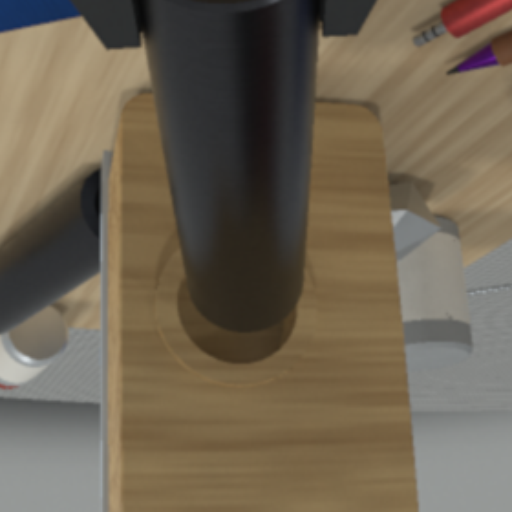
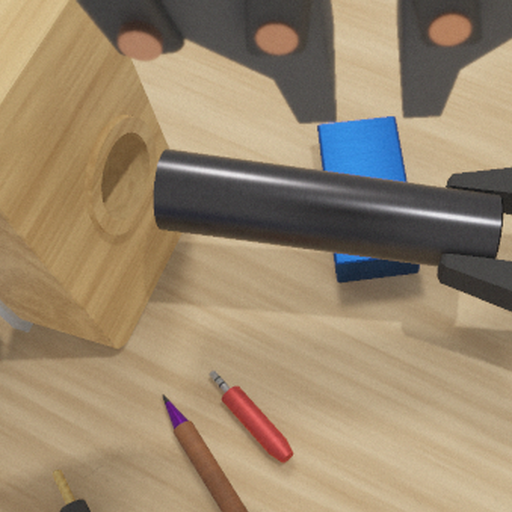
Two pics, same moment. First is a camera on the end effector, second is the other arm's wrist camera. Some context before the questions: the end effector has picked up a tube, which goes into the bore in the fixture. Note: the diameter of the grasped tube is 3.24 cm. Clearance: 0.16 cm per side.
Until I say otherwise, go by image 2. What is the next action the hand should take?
Tilt the tube's back end 7.5 deg down in the image and 11.5 deg towards the camera, pivoting on its tip. Move the tube 2.9 mm towards the camera. Then push it straight in.
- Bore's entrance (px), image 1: (237, 304)
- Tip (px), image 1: (245, 278)
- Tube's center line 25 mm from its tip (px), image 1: (243, 237)
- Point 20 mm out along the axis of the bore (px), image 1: (251, 283)
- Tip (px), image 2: (164, 189)
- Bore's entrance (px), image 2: (126, 177)
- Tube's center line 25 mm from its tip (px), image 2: (226, 198)
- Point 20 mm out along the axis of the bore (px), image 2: (171, 189)
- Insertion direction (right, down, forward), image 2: [-0.95, -0.28, 0.13]
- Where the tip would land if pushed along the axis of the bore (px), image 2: (129, 180)
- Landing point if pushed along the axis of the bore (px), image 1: (234, 295)
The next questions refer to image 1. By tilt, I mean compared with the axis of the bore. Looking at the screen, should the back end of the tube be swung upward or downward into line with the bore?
downward
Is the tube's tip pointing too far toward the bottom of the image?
Yes
